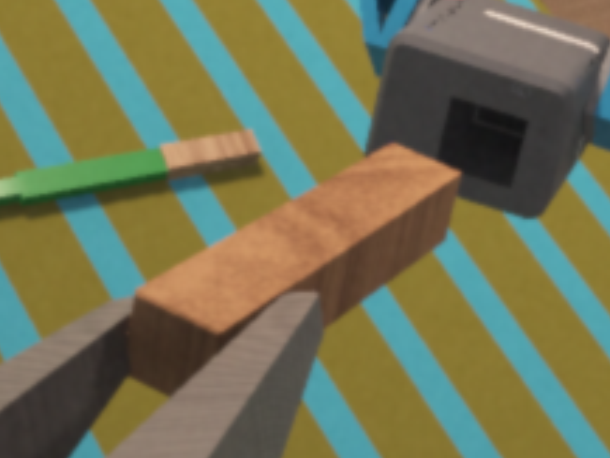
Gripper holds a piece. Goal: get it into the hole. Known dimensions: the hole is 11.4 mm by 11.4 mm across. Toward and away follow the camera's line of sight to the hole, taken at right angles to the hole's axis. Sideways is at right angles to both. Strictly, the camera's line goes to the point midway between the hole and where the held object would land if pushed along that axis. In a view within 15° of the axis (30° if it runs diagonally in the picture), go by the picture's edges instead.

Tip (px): (420,190)
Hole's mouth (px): (481,142)
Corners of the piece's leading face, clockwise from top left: (393,141), (462,172), (446,239), (379,209)
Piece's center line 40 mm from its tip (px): (178,348)
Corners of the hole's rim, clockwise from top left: (451,95), (528,120), (510,188), (434,164)
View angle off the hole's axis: 31.7 deg
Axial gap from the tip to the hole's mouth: 22 mm
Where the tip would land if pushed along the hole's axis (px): (482,120)
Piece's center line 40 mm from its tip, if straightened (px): (256,377)
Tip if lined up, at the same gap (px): (419,215)
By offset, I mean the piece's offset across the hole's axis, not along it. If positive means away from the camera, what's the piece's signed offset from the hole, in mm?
-3 mm
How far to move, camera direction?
3 mm away from the camera.
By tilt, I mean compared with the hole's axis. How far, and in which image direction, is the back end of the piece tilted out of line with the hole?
10.8° to the left
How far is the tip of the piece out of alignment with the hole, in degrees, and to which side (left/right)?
10.8 degrees, right
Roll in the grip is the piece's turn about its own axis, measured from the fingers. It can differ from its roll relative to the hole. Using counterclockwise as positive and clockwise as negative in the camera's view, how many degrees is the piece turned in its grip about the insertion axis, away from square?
-18.4°
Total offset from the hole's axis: 4 mm
